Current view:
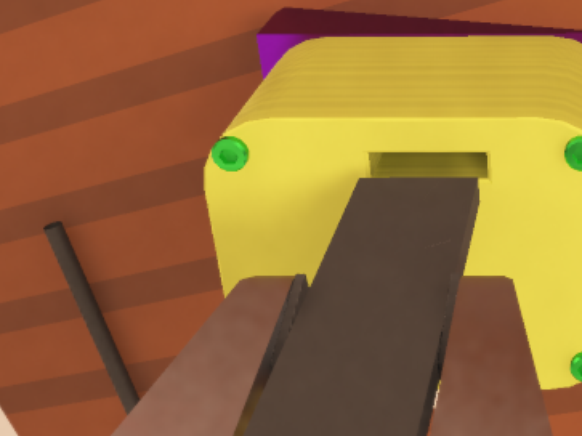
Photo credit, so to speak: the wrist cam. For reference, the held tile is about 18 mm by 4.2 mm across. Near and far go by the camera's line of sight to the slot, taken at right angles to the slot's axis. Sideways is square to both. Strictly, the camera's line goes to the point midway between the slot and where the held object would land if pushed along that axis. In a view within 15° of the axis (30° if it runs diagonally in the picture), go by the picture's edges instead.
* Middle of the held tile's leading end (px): [419, 189]
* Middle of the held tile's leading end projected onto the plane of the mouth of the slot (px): [424, 175]

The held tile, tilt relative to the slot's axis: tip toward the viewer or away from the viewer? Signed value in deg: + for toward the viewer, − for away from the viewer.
-0.6

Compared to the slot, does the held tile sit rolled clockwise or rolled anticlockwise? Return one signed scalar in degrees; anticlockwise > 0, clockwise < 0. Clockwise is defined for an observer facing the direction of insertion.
0.1
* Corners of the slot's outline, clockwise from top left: [367, 153], [486, 153], [488, 180], [370, 180]

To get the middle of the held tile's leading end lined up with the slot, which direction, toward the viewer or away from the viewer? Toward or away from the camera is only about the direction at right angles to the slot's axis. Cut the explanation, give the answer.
Toward

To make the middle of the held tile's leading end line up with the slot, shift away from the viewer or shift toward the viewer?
Toward

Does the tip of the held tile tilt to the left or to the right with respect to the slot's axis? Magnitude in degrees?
Left, 0.4°
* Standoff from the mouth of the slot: 4.8 mm
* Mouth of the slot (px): [428, 167]
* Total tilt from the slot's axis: 0.7°
